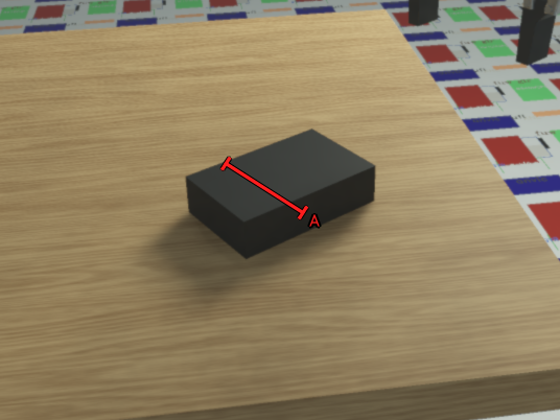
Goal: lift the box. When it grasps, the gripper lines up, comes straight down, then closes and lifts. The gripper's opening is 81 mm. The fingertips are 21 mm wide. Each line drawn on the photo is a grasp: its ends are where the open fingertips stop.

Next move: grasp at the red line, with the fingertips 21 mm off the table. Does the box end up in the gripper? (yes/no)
yes
